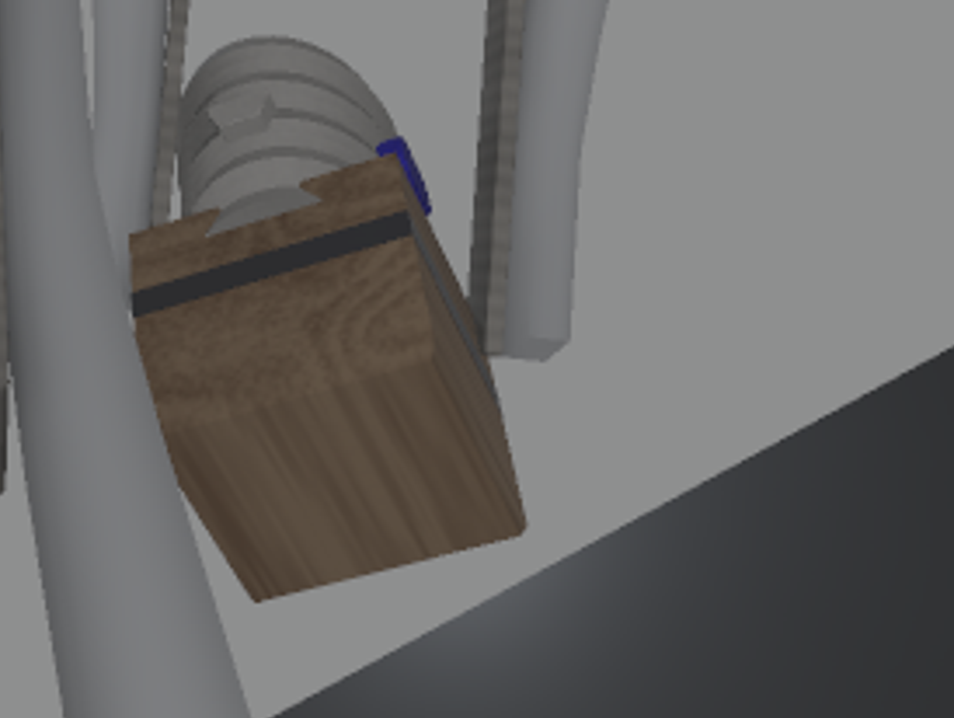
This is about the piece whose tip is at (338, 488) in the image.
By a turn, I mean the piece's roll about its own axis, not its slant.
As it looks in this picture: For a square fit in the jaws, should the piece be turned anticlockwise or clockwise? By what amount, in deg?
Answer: 27° clockwise

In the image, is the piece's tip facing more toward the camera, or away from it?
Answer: Toward
